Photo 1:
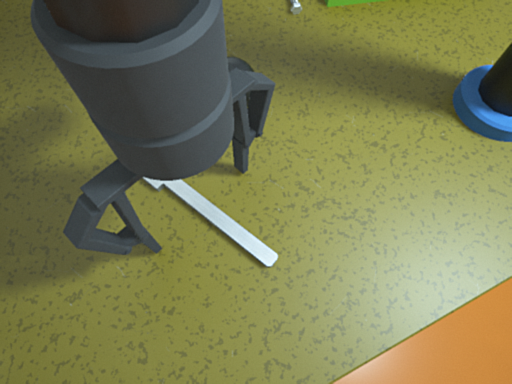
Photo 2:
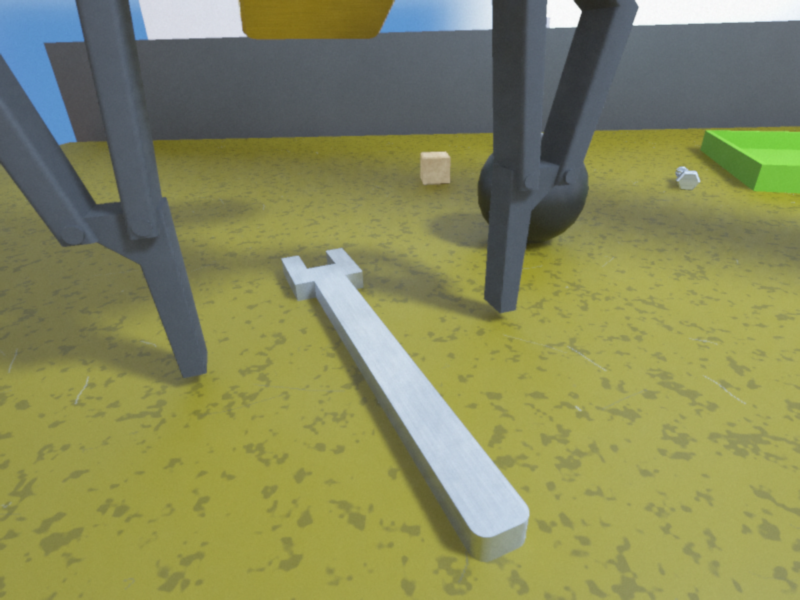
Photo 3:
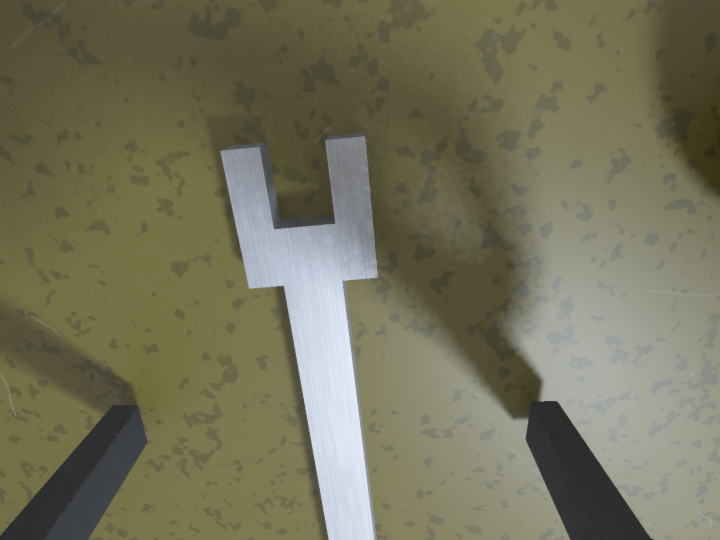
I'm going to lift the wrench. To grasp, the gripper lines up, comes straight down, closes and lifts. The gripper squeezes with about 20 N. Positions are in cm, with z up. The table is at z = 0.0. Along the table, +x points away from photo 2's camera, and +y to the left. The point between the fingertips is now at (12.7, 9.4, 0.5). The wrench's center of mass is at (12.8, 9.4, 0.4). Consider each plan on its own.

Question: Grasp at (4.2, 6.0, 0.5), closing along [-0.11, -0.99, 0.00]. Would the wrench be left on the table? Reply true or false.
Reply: true

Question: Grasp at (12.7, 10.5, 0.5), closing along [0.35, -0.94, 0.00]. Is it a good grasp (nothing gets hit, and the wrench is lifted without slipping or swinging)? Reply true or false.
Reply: true

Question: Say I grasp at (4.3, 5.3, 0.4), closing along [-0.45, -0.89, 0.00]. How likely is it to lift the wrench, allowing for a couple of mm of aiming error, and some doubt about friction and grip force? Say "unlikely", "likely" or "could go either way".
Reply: unlikely

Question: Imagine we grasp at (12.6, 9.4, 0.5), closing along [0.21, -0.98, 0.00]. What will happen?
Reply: It's held firmly, and lifts cleanly.

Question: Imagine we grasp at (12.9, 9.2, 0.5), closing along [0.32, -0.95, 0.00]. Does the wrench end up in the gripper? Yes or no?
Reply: Yes

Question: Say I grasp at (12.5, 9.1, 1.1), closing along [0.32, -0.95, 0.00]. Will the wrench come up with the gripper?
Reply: No
